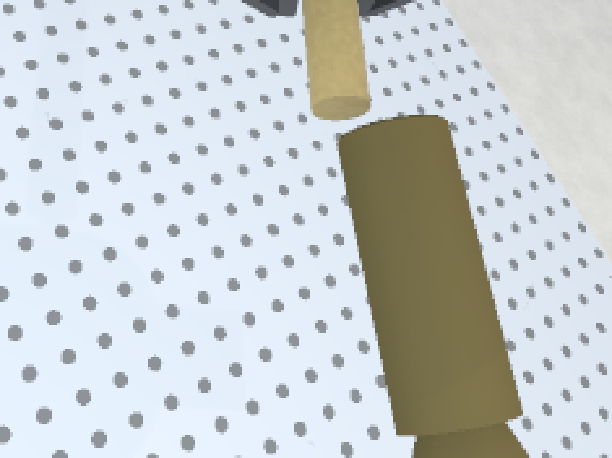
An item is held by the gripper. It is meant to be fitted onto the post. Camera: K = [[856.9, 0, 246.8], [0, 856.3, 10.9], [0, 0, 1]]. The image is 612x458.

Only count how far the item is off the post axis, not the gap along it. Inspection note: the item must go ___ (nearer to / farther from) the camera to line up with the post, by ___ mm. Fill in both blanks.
Nearer to, 2.0 mm

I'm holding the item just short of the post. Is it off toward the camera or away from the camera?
It's off away from the camera.

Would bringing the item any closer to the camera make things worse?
No

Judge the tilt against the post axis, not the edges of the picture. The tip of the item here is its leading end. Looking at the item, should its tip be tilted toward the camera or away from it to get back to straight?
away

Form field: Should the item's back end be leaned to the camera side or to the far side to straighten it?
The back end should be leaned 9.1° to the camera side.

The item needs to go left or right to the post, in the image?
Left

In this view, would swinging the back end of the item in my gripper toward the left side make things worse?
No

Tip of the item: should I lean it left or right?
Right.
